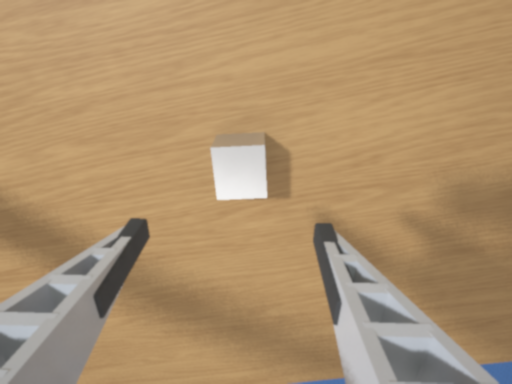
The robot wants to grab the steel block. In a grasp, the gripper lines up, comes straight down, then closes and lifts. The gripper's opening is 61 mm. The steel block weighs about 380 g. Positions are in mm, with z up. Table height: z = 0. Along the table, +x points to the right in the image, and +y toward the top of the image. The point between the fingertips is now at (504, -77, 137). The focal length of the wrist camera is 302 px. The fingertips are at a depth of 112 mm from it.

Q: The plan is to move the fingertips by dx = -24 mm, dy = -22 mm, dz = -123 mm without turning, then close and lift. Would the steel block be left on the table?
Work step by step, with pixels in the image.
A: Open fingertips: (176, 161) and (255, 163)
Their height above the table: 14 mm
Way in: a finger hits the steel block at (256, 177).
Answer: Yes

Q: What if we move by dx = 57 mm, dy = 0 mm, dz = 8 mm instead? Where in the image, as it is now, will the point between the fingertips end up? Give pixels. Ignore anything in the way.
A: (395, 245)

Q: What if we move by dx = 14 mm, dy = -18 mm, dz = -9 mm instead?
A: (268, 254)
